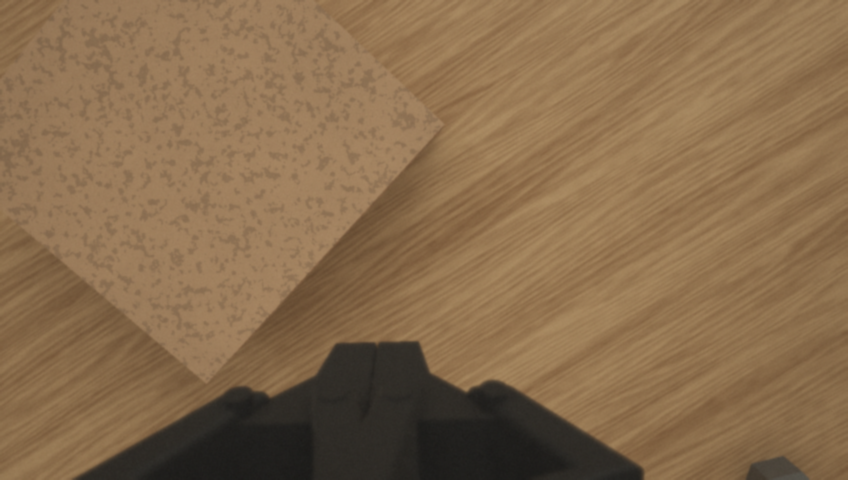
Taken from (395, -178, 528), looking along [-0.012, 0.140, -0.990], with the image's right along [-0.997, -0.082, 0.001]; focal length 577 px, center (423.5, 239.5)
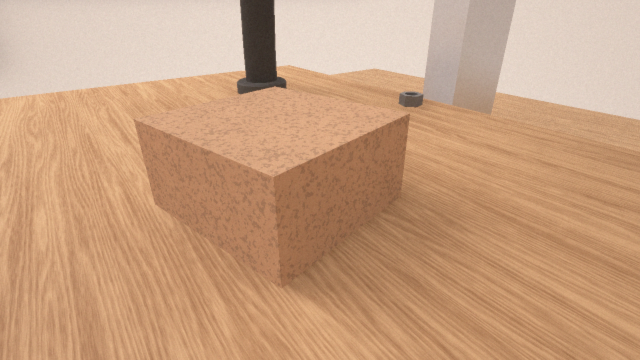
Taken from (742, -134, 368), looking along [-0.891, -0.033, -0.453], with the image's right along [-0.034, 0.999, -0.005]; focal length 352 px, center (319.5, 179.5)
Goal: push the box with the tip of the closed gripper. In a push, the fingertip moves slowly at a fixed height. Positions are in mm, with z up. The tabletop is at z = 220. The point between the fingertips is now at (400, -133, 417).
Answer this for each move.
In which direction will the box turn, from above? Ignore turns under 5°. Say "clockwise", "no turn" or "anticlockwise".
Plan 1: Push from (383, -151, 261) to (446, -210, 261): anticlockwise
